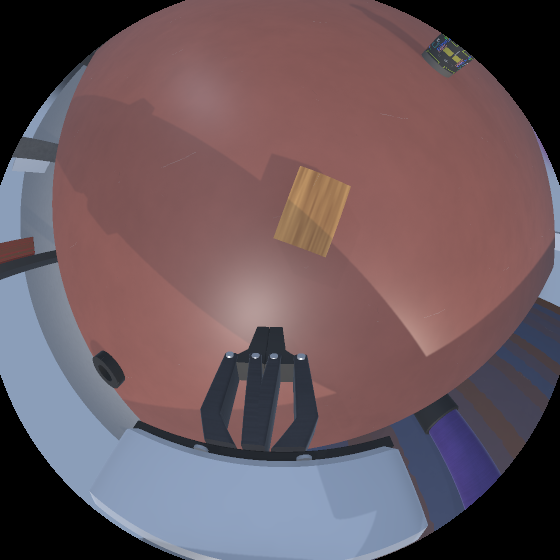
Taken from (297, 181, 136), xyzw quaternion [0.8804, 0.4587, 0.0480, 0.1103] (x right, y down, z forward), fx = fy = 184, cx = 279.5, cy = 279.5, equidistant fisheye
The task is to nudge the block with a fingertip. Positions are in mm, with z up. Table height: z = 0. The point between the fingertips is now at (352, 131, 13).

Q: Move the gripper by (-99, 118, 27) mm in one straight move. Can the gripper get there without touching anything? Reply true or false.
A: true
